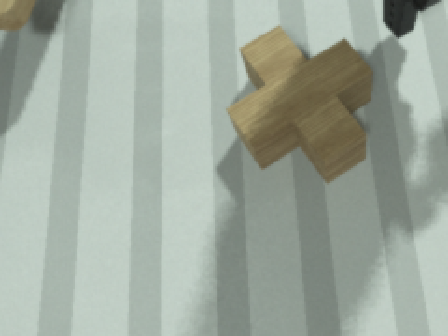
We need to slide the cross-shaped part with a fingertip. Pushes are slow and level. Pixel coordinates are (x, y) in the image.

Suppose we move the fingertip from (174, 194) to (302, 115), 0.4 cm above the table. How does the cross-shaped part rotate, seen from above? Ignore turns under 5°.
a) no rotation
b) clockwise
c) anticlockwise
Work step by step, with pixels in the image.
In the image, it goes mostly right.
The center of mass is at (303, 104). Projected to the push's height, it's at (305, 114).
The push's line passes through the center of mass.
Pushing right, through the center of mass, slides it with almost no turn.
Answer: a
